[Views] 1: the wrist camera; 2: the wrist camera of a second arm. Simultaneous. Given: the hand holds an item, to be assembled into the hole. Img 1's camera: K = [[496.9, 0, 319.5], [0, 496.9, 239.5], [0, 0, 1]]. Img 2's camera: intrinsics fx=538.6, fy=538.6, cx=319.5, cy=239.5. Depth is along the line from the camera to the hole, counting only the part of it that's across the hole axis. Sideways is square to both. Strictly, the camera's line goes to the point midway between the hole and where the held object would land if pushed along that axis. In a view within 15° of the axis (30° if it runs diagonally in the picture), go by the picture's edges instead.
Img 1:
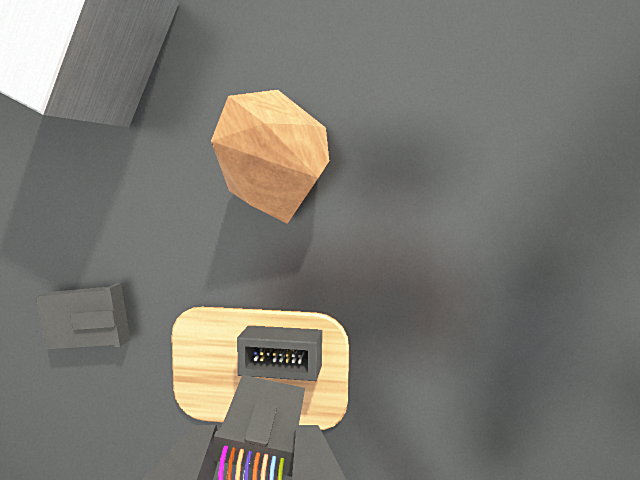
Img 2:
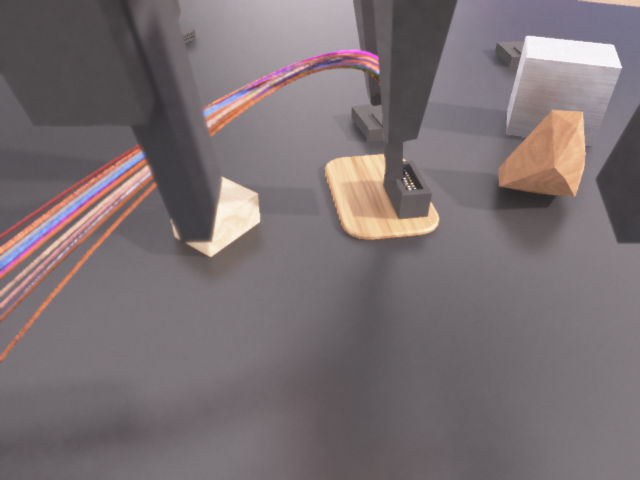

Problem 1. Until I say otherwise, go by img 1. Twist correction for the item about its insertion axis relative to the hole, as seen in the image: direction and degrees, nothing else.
counterclockwise 11°
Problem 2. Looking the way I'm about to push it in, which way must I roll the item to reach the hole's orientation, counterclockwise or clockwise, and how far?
Counterclockwise, 11°.
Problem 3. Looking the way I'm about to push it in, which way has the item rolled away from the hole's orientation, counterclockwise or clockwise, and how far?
Clockwise, 11°.
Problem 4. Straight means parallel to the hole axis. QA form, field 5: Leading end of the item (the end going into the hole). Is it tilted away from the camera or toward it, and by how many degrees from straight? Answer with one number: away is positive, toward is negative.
-5°
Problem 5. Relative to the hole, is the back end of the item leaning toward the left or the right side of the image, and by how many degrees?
Toward the right side, 8 degrees
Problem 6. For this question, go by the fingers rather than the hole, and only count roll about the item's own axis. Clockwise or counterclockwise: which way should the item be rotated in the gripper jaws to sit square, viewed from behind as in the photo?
Counterclockwise
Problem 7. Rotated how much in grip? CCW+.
-11°
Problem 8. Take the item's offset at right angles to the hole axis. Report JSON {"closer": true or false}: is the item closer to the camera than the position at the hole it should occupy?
{"closer": false}
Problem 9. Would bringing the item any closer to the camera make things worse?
No
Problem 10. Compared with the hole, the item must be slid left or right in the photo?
Left
